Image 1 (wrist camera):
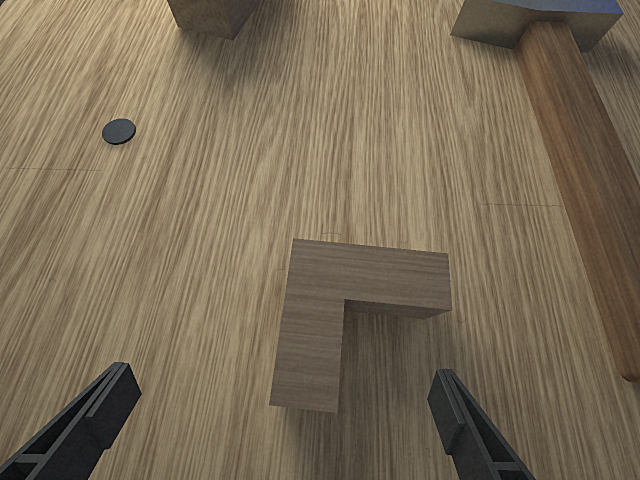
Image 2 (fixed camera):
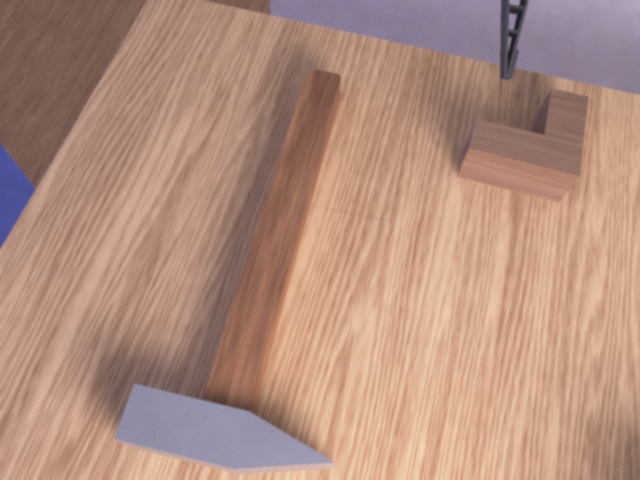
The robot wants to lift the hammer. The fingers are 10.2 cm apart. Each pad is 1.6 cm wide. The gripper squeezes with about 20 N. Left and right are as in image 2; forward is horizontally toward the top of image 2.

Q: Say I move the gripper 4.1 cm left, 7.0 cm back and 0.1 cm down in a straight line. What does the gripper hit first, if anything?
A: Nothing
